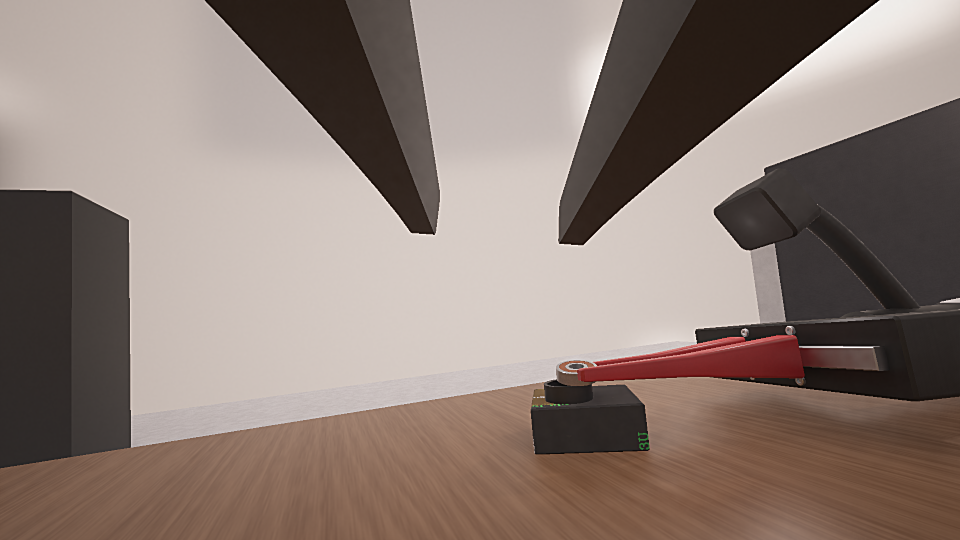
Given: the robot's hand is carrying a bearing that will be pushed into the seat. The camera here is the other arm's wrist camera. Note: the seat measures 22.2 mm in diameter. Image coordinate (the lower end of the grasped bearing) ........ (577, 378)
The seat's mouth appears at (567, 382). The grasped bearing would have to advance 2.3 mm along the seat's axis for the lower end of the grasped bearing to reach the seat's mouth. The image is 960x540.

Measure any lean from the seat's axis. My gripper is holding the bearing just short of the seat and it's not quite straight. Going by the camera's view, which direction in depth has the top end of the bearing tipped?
Toward the camera
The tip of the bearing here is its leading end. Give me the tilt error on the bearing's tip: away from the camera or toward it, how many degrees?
Away from the camera, 11°
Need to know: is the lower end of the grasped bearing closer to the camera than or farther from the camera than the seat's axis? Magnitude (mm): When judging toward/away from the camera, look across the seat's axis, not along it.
Can't tell exactly from this view: probably between 10.0 mm closer and 3.0 mm farther. I'd look again from closer, or from another side.
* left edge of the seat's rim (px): (547, 383)
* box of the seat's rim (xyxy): [547, 378, 588, 386]
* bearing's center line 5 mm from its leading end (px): (576, 369)
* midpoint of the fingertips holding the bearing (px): (571, 373)
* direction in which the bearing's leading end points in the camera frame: [0.08, 0.99, 0.11]
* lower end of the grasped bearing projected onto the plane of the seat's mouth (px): (577, 382)
